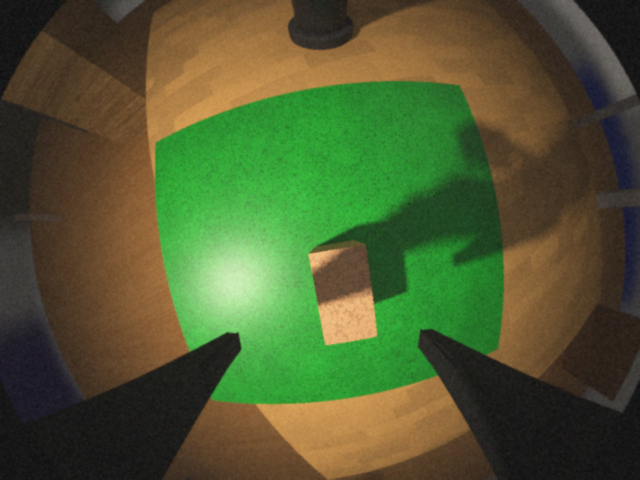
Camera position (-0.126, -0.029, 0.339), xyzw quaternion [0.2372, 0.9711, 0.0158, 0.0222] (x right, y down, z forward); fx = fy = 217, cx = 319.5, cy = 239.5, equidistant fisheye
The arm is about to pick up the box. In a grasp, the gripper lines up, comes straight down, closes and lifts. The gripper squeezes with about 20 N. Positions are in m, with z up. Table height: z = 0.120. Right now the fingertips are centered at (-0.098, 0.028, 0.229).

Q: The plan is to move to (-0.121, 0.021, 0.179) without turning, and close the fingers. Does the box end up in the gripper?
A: Yes

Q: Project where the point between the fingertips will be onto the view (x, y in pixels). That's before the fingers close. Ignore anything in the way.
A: (351, 293)

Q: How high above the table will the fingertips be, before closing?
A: 0.059 m
